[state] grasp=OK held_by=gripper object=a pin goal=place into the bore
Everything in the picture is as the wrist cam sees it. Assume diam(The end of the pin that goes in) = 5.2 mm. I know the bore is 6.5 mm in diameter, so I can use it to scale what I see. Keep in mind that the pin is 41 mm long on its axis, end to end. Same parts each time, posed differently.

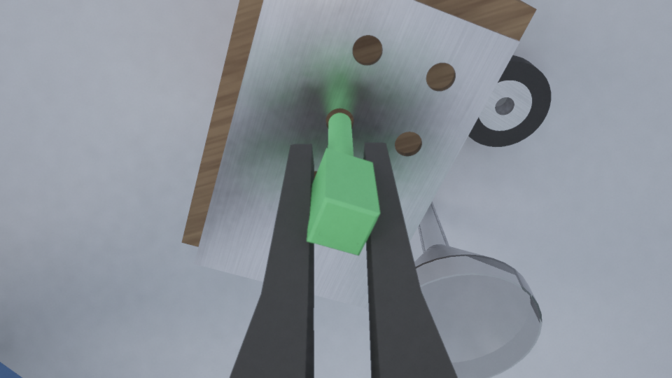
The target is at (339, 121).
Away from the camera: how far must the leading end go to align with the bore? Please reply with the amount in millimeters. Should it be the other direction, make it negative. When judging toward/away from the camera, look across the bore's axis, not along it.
0.0
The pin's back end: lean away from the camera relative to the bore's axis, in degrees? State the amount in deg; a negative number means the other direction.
0
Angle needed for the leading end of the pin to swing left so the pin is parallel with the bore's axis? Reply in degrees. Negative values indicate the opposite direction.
0
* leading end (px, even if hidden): (339, 122)
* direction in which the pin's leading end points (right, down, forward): [0.00, -0.52, 0.85]

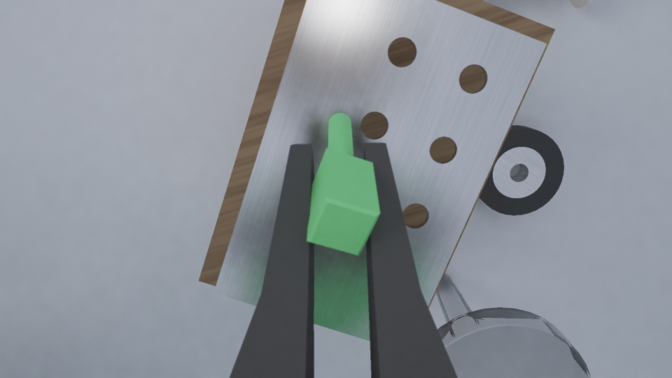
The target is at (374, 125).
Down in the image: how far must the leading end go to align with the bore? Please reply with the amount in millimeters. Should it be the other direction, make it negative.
0.8
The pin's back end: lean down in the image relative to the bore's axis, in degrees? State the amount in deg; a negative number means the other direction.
16
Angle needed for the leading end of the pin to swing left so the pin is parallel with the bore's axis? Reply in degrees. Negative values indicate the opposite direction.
0
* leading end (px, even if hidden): (339, 122)
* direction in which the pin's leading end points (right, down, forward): [0.00, -0.52, 0.85]

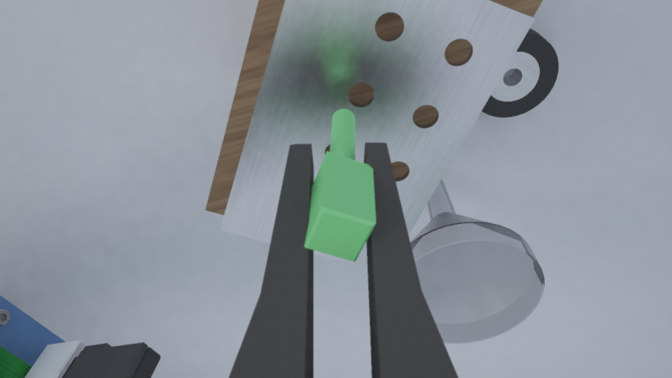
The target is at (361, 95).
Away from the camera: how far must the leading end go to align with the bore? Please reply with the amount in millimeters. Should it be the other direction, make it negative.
-1.0
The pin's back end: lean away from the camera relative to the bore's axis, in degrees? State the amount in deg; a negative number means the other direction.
0
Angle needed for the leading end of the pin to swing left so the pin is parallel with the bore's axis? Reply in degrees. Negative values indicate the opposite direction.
2
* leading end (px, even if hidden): (343, 118)
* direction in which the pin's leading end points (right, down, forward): [0.03, -0.58, 0.82]

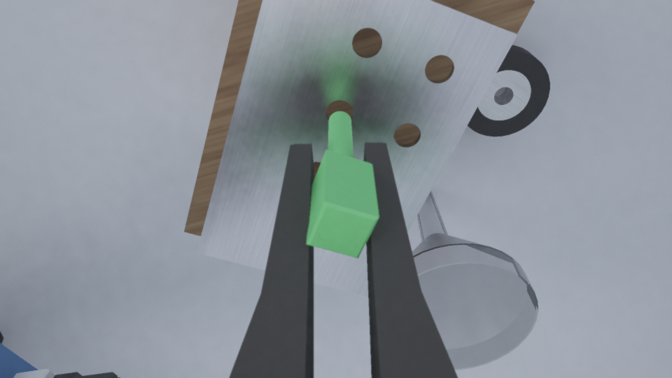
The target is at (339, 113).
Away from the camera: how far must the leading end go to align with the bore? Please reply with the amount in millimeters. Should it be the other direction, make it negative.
-0.5
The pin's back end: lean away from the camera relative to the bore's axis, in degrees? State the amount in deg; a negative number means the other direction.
0
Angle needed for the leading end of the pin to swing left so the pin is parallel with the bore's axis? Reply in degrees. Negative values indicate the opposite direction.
0
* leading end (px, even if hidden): (340, 120)
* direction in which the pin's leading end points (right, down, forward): [0.00, -0.55, 0.84]

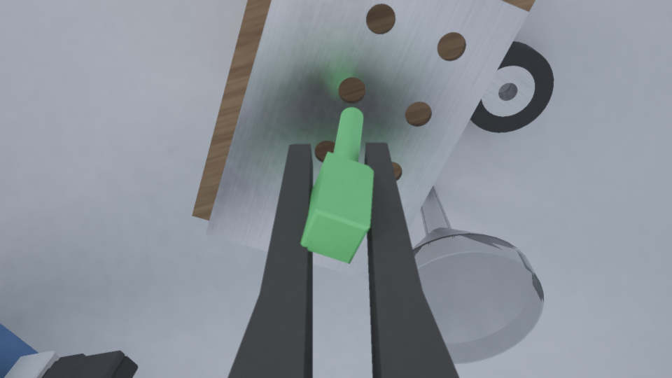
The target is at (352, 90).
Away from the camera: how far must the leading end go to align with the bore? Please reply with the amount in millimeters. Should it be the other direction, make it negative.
-3.6
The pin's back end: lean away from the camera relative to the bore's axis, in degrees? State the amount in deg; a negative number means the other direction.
5
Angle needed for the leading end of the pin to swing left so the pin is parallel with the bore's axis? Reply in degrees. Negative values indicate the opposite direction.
7
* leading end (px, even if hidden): (352, 116)
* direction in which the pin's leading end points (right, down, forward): [0.10, -0.59, 0.80]

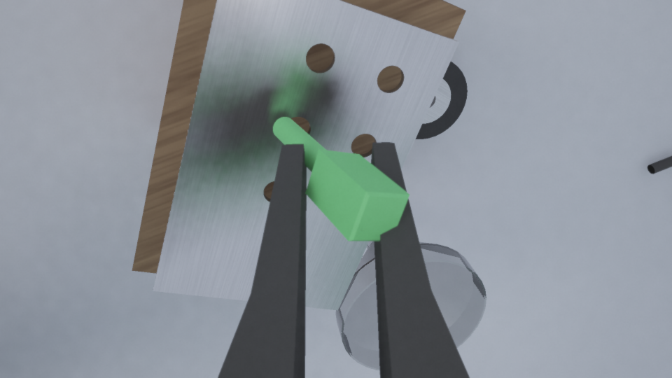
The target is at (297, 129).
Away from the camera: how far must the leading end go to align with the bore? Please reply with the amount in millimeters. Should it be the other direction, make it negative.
2.7
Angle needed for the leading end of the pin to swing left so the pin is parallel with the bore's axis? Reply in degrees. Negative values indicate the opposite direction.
-15
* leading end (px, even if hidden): (282, 126)
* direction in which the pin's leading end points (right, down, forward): [-0.47, -0.46, 0.76]

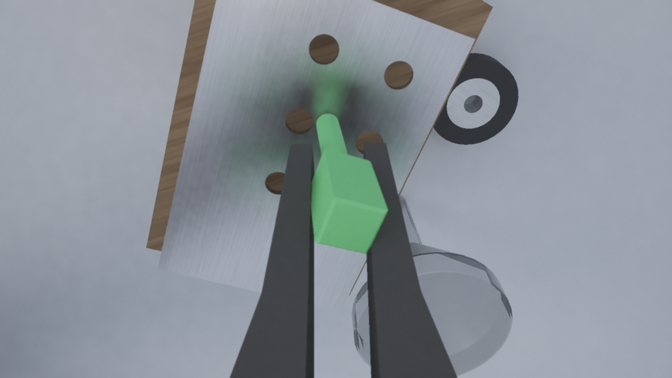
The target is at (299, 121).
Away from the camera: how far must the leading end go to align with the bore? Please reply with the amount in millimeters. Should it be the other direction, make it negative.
-0.4
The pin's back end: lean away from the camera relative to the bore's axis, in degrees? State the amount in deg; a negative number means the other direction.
0
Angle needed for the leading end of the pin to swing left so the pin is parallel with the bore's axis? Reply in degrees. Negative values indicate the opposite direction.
-3
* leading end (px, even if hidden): (327, 123)
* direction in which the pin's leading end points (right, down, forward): [-0.11, -0.52, 0.85]

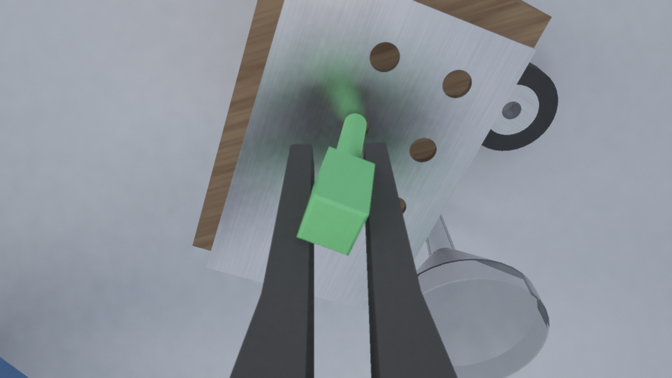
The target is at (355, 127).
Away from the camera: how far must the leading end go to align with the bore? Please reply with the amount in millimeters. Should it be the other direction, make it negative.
1.2
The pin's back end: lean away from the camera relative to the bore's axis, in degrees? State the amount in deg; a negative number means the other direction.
-1
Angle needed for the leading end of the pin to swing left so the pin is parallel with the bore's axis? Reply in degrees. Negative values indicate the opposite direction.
7
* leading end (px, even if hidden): (355, 123)
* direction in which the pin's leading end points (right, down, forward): [0.13, -0.51, 0.85]
